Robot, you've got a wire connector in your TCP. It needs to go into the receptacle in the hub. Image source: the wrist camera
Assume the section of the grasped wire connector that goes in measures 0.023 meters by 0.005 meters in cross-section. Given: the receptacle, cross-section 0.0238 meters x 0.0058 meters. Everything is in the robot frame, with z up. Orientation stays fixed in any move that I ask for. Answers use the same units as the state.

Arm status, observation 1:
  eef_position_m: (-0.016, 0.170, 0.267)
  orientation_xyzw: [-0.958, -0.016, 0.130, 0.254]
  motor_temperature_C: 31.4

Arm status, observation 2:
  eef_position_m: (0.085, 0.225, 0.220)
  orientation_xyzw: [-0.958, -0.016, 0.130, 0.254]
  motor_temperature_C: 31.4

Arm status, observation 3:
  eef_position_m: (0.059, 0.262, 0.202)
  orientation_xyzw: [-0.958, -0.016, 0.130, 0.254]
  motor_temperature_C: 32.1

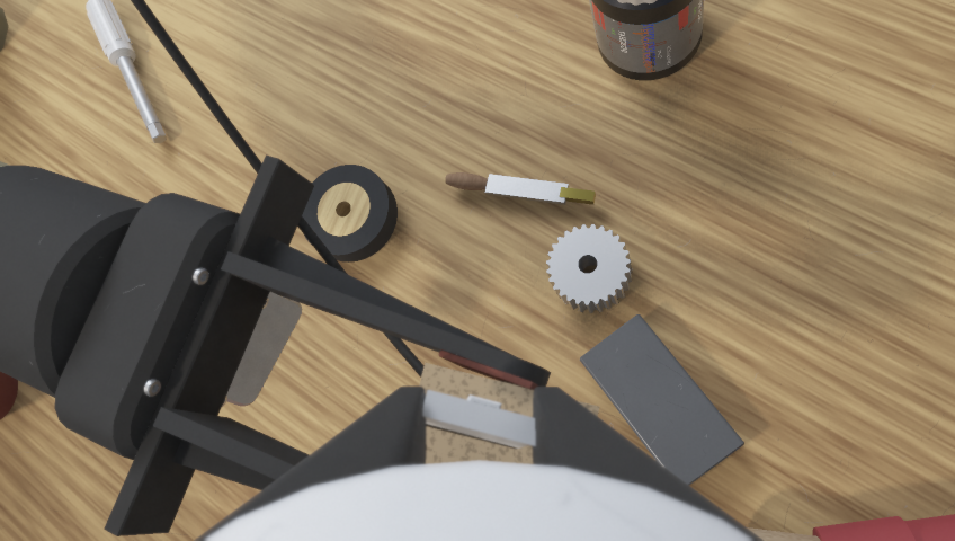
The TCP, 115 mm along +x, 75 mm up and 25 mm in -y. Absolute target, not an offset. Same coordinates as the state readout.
(0.174, 0.237, 0.277)

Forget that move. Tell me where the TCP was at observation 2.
(0.085, 0.225, 0.220)
